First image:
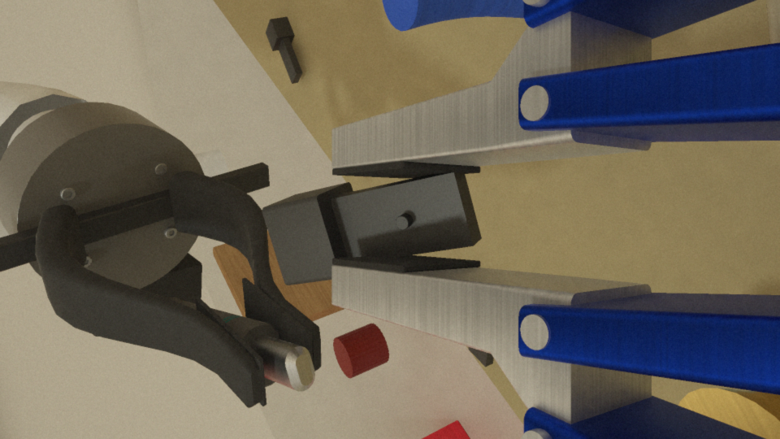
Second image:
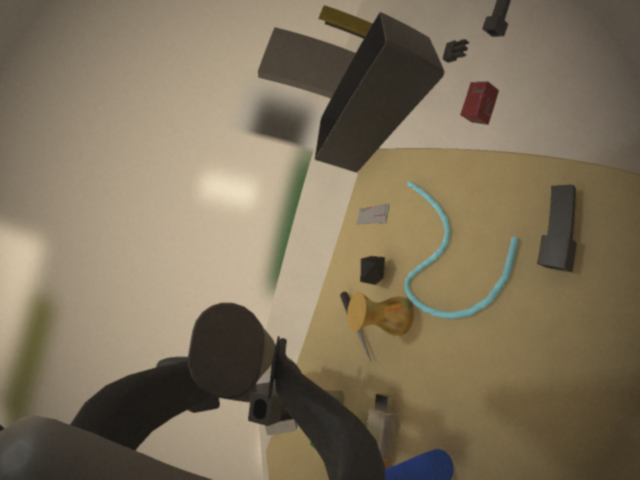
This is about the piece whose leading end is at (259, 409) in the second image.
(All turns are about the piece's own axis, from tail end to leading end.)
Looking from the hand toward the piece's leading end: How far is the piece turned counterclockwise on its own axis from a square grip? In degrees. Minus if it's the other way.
16
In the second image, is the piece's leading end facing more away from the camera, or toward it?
toward
